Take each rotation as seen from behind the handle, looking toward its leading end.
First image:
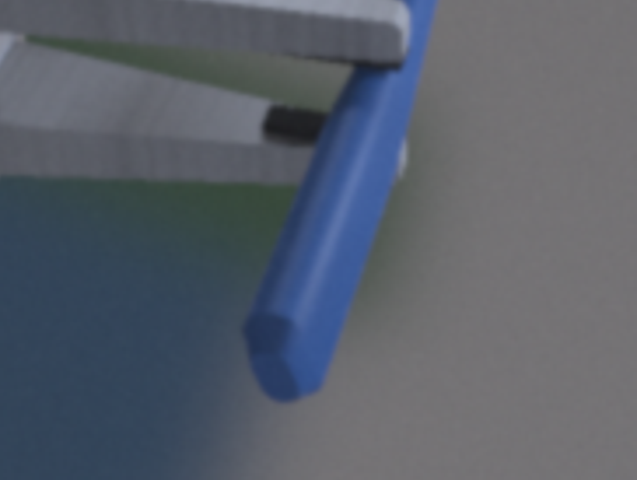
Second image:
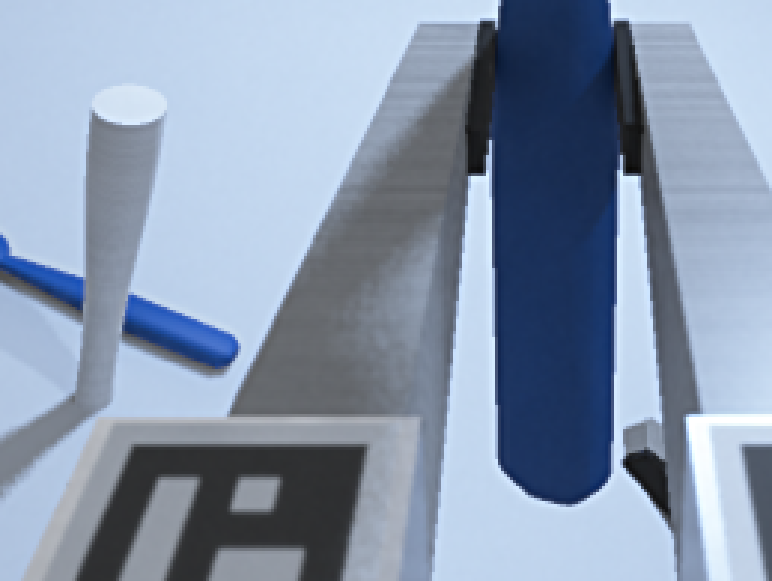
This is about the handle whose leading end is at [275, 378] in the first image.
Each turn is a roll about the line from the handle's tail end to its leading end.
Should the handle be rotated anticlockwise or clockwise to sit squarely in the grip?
anticlockwise
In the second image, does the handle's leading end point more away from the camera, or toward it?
away
